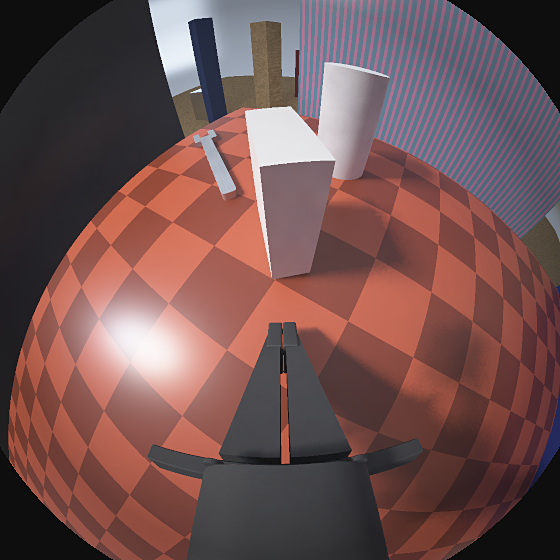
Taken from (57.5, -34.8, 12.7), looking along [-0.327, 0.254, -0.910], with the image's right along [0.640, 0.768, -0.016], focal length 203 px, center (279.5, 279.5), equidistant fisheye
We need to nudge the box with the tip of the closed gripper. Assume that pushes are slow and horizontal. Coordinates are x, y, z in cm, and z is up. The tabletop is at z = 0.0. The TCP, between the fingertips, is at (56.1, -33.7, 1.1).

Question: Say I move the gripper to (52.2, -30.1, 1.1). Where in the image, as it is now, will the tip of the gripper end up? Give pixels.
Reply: (285, 255)

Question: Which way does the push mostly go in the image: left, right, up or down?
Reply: up

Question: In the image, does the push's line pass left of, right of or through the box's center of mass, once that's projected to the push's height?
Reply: Through it

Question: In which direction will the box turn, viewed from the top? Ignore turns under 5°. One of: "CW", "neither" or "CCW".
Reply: neither

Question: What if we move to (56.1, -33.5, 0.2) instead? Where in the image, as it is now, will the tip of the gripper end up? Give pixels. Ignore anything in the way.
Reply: (285, 336)

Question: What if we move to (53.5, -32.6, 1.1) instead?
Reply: (269, 291)

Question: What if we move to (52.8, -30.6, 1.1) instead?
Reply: (285, 265)

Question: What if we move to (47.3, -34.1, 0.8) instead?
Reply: (202, 245)

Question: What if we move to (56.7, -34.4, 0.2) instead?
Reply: (279, 353)
